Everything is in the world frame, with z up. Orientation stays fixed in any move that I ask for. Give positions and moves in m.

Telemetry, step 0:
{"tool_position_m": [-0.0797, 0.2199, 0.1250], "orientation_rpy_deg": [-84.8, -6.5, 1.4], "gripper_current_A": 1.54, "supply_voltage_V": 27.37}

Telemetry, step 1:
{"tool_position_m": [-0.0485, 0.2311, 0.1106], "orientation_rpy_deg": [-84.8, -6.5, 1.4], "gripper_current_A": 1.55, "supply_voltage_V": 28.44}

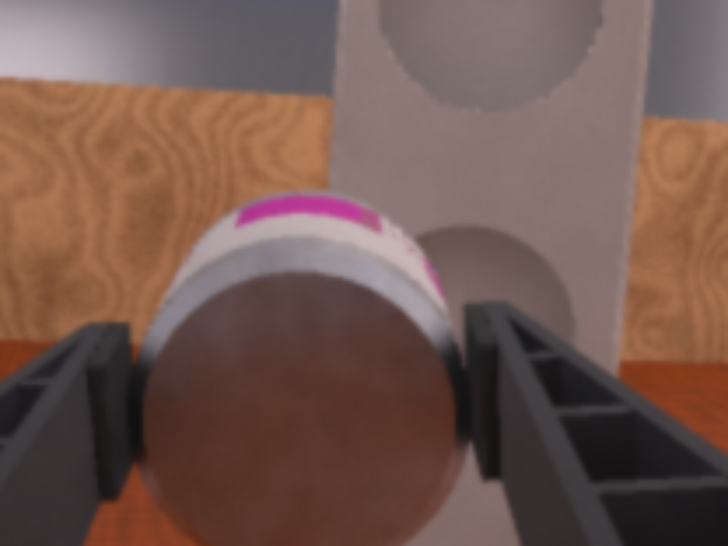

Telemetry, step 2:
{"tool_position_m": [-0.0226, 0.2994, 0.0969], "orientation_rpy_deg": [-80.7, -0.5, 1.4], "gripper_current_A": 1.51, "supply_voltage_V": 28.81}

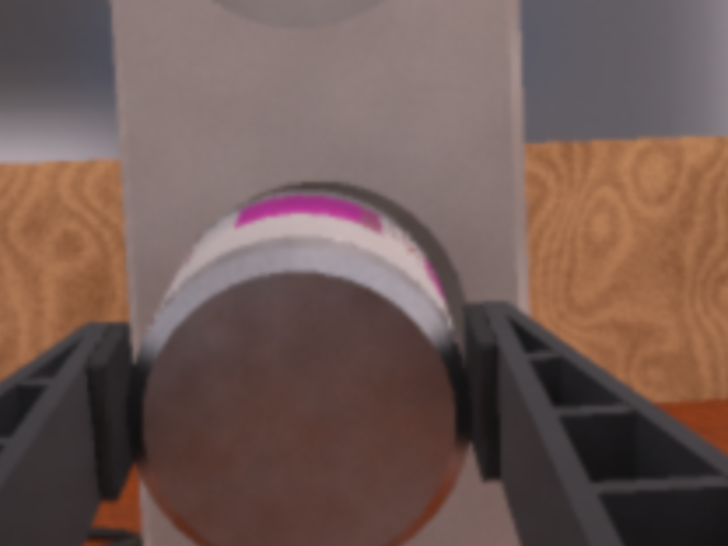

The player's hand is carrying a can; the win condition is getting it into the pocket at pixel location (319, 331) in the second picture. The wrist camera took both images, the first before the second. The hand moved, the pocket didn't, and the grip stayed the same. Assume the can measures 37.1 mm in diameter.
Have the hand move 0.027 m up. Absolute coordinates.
[-0.0226, 0.2994, 0.1239]
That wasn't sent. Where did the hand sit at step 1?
[-0.0485, 0.2311, 0.1106]
